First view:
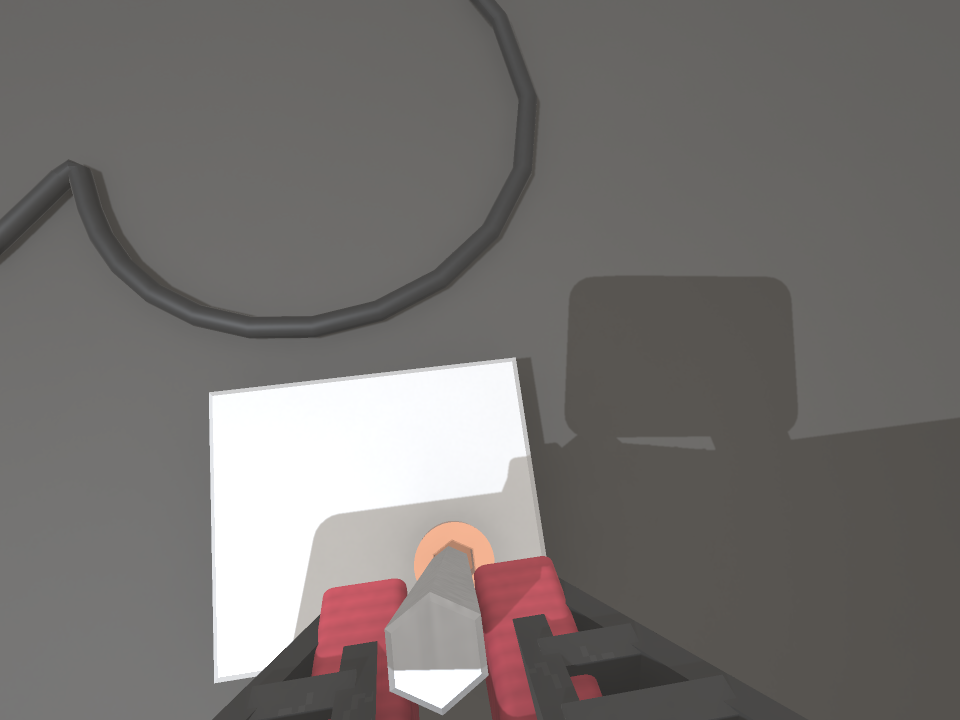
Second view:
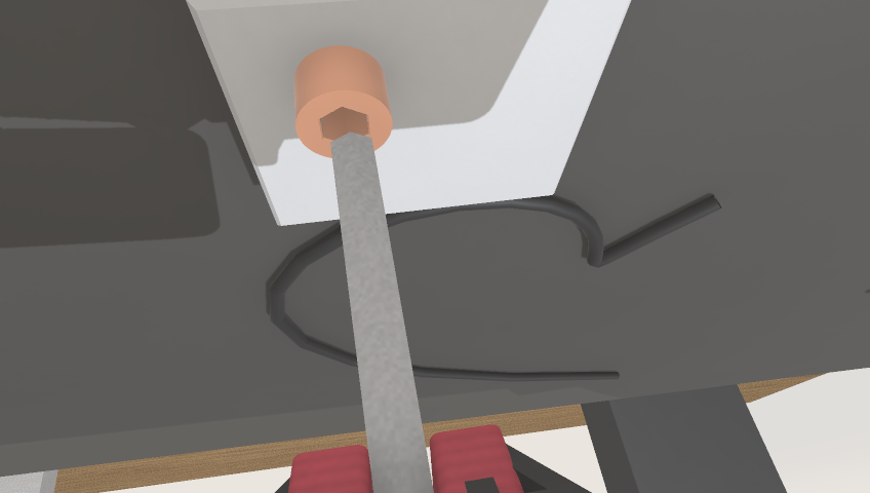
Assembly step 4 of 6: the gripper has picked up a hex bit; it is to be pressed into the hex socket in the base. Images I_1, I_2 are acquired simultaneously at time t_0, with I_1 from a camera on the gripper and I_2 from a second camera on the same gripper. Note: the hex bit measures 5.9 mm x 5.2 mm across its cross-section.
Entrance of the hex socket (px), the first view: (454, 563)
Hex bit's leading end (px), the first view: (450, 566)
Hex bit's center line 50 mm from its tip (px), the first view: (439, 629)
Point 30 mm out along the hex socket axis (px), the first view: (461, 592)
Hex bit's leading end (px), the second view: (352, 145)
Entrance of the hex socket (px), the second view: (344, 127)
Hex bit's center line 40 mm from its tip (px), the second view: (403, 487)
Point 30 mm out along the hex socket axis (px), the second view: (367, 347)
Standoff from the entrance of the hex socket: 3.3 mm
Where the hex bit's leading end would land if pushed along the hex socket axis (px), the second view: (349, 126)
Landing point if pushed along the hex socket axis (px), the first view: (450, 564)
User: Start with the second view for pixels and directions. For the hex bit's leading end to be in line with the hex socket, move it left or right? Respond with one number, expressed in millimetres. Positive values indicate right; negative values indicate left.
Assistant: -0.6
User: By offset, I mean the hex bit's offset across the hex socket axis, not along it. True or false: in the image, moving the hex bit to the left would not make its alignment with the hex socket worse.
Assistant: True
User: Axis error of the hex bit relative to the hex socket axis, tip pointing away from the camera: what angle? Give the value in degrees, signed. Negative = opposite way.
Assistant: -1
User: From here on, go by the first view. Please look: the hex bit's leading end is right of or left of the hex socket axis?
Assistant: Left
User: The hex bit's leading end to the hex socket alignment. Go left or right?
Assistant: Right
